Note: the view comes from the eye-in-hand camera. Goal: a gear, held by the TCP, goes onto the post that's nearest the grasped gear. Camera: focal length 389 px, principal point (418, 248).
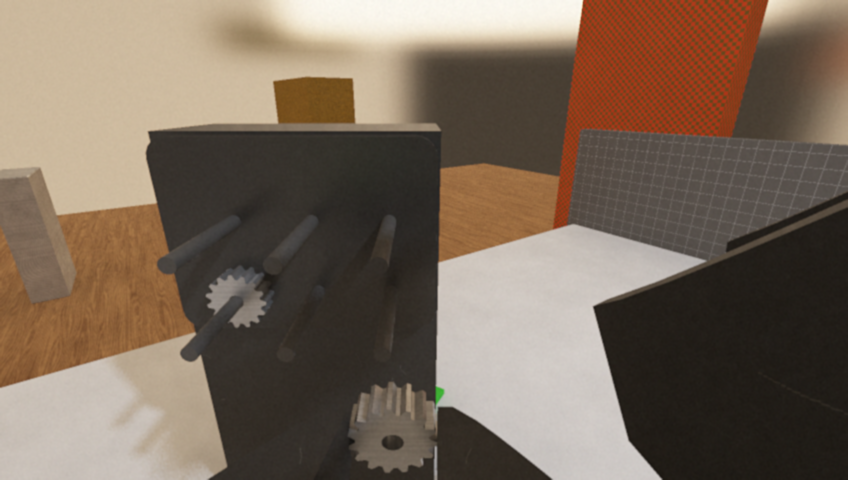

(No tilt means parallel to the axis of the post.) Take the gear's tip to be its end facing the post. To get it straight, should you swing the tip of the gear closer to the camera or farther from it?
farther
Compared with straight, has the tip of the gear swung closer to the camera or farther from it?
closer
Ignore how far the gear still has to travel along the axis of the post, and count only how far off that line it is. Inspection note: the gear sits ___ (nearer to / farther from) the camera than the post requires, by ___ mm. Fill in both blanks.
Farther from, 6.3 mm
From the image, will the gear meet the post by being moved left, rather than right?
Yes
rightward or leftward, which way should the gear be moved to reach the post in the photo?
leftward
